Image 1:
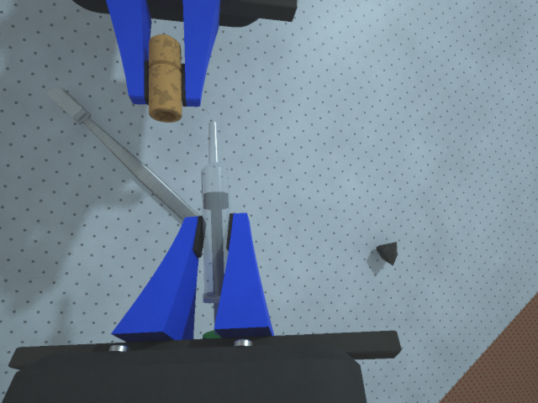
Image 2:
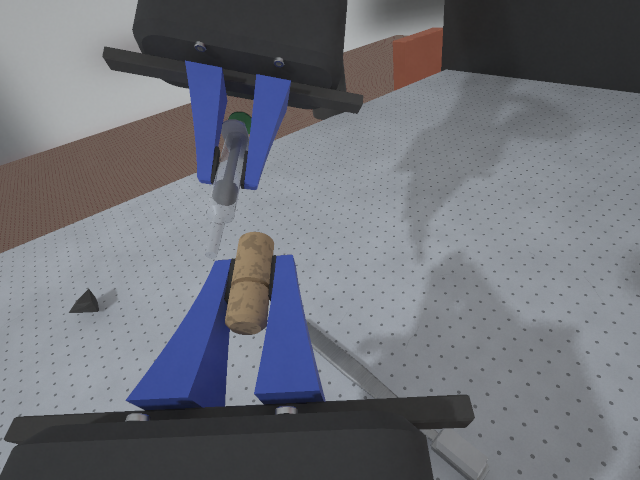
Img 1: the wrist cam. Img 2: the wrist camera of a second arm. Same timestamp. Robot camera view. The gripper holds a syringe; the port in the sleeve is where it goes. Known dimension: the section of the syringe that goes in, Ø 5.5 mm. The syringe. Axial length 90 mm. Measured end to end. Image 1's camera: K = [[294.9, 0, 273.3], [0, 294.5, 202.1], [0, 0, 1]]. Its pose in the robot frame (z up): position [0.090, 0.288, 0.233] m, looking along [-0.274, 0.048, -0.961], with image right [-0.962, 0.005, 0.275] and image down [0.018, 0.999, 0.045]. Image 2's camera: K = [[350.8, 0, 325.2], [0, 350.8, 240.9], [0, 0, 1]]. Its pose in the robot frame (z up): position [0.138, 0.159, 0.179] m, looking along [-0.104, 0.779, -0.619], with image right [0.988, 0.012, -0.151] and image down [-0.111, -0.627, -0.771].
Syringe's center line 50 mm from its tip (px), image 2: (230, 170)
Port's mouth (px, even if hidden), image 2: (256, 242)
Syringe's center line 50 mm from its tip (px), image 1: (217, 236)
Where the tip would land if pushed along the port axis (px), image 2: (210, 255)
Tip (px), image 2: (211, 255)
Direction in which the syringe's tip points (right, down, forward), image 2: [0.02, 0.78, -0.63]
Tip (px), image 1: (213, 124)
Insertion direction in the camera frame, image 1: [-0.06, -0.98, 0.16]
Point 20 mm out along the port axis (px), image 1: (165, 163)
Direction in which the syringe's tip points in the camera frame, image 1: [-0.06, -0.98, 0.16]
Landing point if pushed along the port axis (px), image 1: (213, 123)

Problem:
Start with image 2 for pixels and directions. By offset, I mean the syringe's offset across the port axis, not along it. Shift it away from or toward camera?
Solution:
Toward

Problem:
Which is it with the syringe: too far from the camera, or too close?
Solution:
Too far from the camera, 13.0 mm.
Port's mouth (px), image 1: (165, 116)
